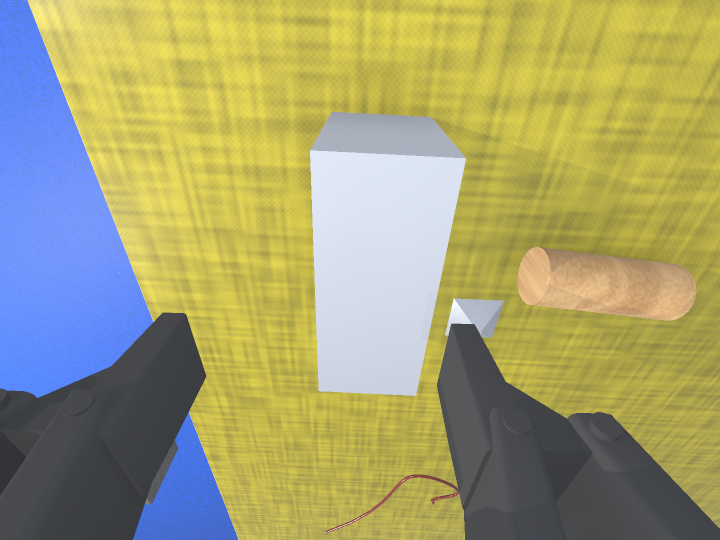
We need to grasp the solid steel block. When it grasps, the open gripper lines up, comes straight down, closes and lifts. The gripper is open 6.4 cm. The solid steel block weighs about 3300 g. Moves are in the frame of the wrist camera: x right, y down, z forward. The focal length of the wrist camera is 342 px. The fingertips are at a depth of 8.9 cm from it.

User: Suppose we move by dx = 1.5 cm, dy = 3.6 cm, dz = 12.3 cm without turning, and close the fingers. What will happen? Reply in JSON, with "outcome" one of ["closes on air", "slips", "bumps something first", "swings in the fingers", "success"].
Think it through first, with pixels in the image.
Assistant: Open fingertips: [316, 361] and [419, 365]
Their height above the table: 3.7 cm
Way in: clear.
Between the pads: nothing. They close 0.7 cm to the side of it.
Answer: {"outcome": "closes on air"}
